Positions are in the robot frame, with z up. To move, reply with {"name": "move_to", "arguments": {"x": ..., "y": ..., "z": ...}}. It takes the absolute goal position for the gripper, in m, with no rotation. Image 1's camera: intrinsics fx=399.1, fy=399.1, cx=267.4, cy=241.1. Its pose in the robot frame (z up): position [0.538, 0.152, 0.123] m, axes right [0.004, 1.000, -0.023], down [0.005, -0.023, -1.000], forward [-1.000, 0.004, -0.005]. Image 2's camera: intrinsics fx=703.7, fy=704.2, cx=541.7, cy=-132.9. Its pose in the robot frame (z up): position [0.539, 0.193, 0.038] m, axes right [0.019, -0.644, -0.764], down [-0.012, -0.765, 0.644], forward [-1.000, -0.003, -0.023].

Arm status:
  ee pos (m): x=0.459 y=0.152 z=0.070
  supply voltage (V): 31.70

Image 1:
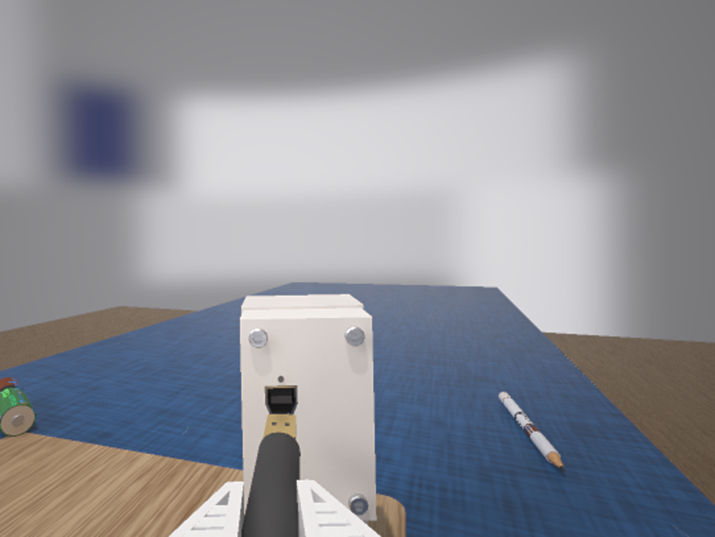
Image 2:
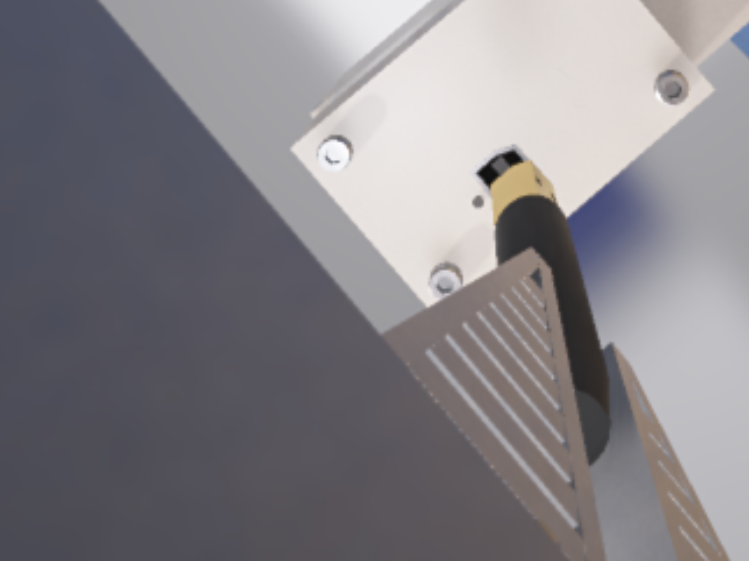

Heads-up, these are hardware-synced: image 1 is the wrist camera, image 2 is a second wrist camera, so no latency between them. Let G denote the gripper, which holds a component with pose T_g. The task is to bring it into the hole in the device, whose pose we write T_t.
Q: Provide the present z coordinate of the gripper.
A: 0.070
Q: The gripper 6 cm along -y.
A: {"name": "move_to", "arguments": {"x": 0.459, "y": 0.092, "z": 0.070}}
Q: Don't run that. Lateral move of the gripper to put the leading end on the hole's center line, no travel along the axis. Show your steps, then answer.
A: Now at x=0.459 y=0.152 z=0.070
Move by x=0.000 y=0.000 z=0.004
x: 0.459 + 0.000 = 0.459
y: 0.152 + 0.000 = 0.152
z: 0.070 + 0.004 = 0.074
Answer: {"name": "move_to", "arguments": {"x": 0.459, "y": 0.152, "z": 0.074}}
